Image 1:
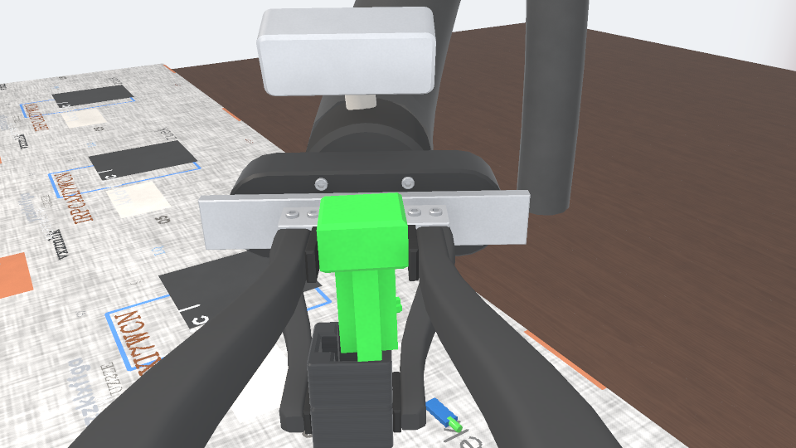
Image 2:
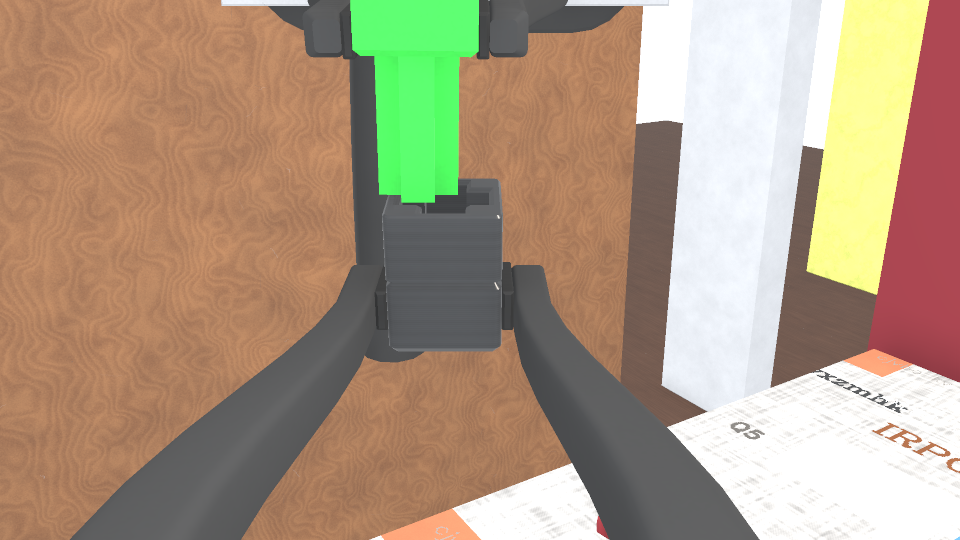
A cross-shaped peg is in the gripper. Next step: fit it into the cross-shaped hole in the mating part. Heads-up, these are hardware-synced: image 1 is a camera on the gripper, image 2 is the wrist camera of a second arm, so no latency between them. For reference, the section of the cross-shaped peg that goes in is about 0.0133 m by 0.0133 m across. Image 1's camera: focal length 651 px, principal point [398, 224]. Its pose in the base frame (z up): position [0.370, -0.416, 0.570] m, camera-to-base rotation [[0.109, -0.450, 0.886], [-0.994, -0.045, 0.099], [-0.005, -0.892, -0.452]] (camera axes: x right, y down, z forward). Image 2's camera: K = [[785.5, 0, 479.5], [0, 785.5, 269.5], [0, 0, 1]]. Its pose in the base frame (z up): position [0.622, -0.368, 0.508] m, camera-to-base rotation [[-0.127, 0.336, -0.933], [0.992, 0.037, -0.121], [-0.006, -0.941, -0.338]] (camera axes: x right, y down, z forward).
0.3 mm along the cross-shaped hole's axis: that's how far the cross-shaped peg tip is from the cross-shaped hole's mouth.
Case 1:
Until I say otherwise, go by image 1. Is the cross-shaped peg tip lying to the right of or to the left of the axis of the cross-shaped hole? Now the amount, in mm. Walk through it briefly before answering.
Tip at [369, 344], cross-shaped hole at [351, 341]
Gap along the axis ≈ 0.3 mm
Pushed straight in, it lands at [369, 346]
Its miss has a component of 18.1 px to the right
Scale that way ≈ 4.21 px/mm
Offset = 18.1 / 4.21 = 4.3 mm
=> 4.3 mm right

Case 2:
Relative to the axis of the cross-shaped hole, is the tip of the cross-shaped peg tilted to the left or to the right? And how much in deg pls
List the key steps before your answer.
Tip at [369, 344]
30 mm back along its center line: [362, 227]
If it were straight, that would be at [365, 227]
The difference has a component of 2.9 px to the left
At about 4.57 px/mm, that's 2.9 / 4.57 = 0.6 mm
Its rear end leans asin(0.6 / 30) = 1° that way, so its tip points to the right
=> 1 degree right

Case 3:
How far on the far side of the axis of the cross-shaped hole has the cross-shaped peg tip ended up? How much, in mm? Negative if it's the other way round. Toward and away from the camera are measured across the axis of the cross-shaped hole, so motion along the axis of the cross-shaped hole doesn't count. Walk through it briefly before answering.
Image 1: tip at [369, 344], cross-shaped hole at [351, 341]
Image 2: tip at [419, 189], cross-shaped hole at [444, 195]
Let g be the gap along the axis, d the offset away from image 1's camera, and s the offset to the right in image 1
s ≈ 4.3 mm
In image 1 it looks -1.1 mm out along the axis: 0.85 g + 0.53 d - 0.01 s = -1.1
In image 2 it looks 1.1 mm out along the axis: 0.94 g - 0.34 d = 1.1
Solving: g = 0.3 mm, d = -2.4 mm
=> -2.4
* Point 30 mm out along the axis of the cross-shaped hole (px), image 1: [345, 225]
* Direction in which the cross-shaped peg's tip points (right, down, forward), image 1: [0.03, 0.92, 0.38]
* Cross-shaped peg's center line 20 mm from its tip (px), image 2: [417, 71]
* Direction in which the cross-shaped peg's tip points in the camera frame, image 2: [-0.02, 0.91, 0.41]
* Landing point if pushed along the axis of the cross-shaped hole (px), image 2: [419, 191]
